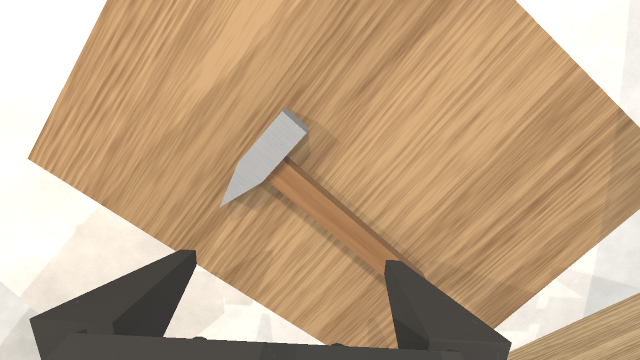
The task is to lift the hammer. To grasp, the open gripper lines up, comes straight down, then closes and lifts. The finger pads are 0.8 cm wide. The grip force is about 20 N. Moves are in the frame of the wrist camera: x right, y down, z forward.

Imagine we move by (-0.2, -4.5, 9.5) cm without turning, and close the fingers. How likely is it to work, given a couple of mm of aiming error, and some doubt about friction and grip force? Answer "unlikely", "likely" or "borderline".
unlikely

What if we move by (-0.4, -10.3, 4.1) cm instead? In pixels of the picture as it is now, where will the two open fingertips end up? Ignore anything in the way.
(217, 57) and (363, 65)

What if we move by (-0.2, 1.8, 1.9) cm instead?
(206, 283) and (373, 292)
